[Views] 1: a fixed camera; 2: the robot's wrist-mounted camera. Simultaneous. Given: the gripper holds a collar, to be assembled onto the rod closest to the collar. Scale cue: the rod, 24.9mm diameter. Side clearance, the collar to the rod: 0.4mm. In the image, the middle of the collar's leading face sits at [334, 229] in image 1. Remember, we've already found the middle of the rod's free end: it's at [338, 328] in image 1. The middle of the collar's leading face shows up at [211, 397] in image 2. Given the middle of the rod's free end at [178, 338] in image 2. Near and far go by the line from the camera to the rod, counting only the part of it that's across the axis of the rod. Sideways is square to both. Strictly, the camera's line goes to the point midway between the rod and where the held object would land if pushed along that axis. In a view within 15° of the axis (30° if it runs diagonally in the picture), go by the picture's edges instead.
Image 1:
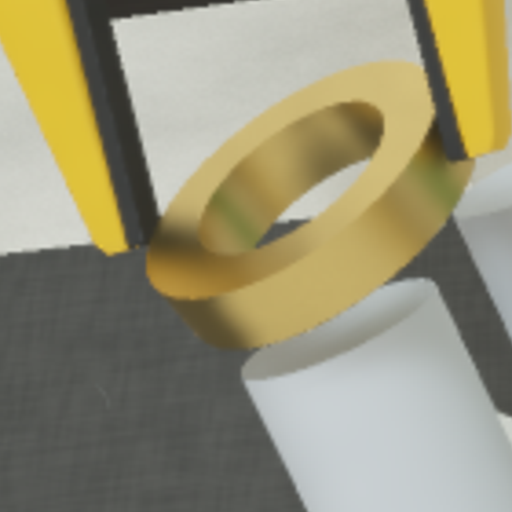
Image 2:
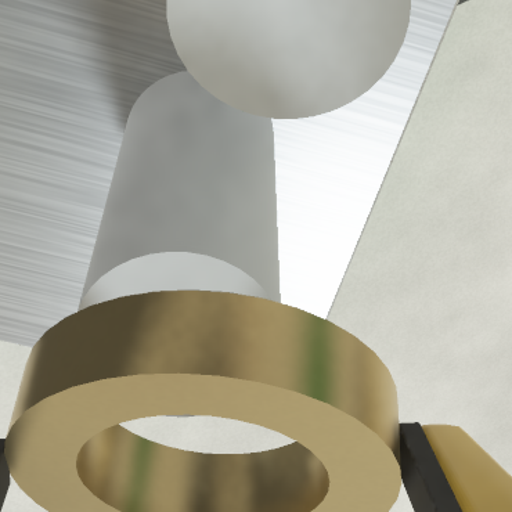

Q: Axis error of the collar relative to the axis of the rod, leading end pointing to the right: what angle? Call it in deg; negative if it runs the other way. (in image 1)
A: 12
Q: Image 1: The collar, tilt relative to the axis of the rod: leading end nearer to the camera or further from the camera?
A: further
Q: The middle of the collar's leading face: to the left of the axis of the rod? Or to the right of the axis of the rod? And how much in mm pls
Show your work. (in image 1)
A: Leading end at [334, 229], rod at [338, 328]
Gap along the axis ≈ 11.7 mm
Pushed straight on, it lands at [375, 313]
Its miss has a component of 39.7 px to the right
Scale that way ≈ 8.61 px/mm
Offset = 39.7 / 8.61 = 4.6 mm
So: 4.6 mm right
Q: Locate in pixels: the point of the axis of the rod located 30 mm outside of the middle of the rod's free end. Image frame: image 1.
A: [232, 110]
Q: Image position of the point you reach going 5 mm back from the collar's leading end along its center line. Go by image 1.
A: [310, 200]
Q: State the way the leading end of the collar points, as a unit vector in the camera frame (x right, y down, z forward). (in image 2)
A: [0.05, -0.68, 0.73]
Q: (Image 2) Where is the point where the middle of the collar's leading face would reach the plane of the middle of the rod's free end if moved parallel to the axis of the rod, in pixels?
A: [215, 328]
